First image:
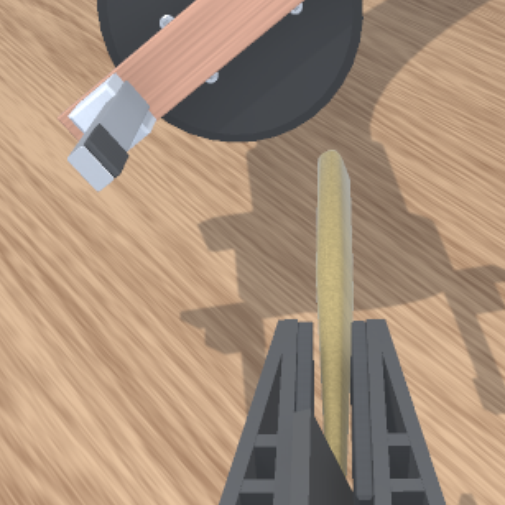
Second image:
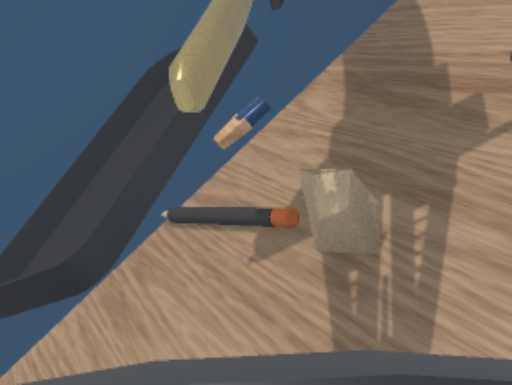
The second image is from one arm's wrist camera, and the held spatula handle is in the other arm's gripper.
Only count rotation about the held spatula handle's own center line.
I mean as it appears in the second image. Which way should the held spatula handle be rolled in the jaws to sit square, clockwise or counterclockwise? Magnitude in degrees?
counterclockwise, 18°

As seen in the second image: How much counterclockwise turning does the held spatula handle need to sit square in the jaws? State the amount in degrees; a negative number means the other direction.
+18

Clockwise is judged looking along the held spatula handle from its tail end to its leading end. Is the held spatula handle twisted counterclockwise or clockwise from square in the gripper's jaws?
counterclockwise
